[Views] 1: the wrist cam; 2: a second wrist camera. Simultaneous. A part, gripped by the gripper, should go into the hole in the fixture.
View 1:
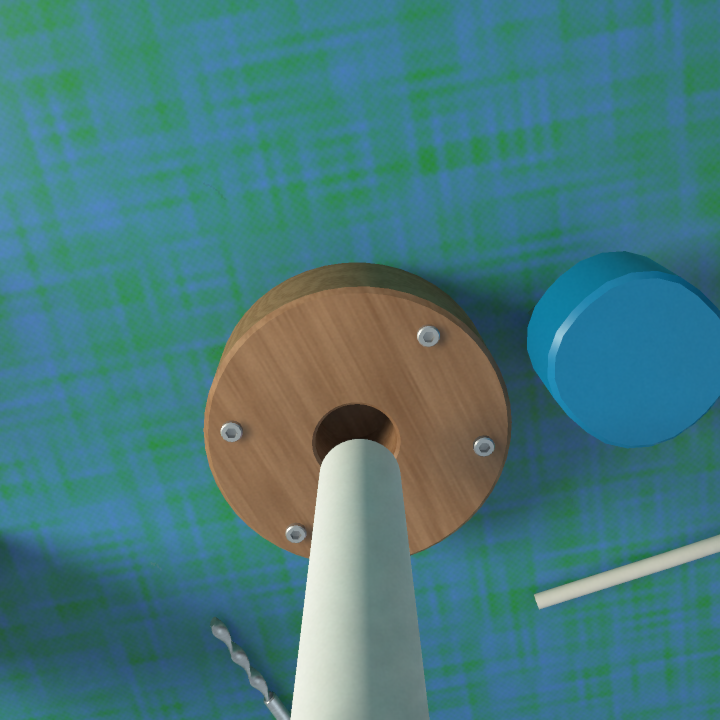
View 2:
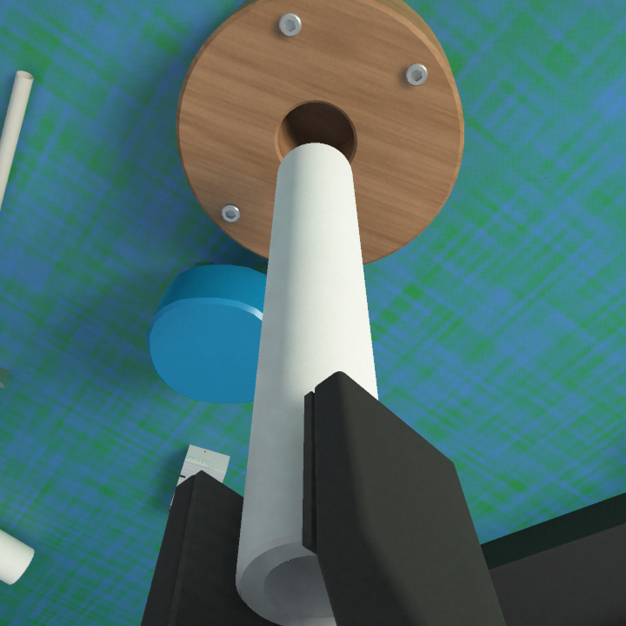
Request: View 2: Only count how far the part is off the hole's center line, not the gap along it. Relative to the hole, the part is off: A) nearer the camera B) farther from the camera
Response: B

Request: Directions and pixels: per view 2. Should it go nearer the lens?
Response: Yes

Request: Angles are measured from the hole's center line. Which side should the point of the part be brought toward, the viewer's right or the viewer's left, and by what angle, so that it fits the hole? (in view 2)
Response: The viewer's right, 5°

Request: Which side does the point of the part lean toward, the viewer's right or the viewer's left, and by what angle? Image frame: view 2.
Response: The viewer's left, 5°

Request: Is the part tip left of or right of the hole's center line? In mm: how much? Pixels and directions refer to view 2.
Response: right, 2.0 mm

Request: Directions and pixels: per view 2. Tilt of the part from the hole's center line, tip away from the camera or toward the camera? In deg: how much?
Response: 0°

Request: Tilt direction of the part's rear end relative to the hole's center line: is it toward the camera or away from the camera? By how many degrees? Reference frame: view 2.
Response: 0°
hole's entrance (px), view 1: (356, 442)
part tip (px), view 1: (359, 476)
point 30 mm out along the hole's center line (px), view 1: (361, 501)
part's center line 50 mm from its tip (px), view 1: (359, 595)
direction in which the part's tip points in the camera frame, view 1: [0.00, -0.28, 0.96]
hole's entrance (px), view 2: (315, 142)
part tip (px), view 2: (314, 179)
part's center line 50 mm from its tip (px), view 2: (315, 284)
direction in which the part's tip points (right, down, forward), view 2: [0.00, -0.58, 0.82]
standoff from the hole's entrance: 22.6 mm
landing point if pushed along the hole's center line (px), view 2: (321, 148)
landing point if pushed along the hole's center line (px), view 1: (356, 434)
